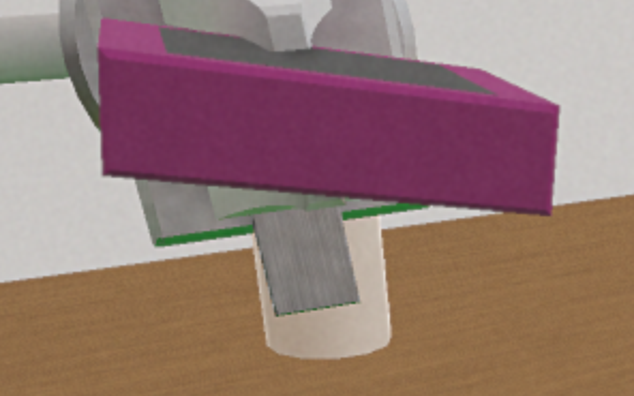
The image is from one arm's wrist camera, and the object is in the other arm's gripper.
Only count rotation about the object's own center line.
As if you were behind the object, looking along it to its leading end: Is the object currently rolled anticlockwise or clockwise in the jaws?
Anticlockwise
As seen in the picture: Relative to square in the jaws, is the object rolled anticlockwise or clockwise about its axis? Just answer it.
Clockwise
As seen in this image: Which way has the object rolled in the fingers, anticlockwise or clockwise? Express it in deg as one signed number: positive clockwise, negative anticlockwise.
13.5
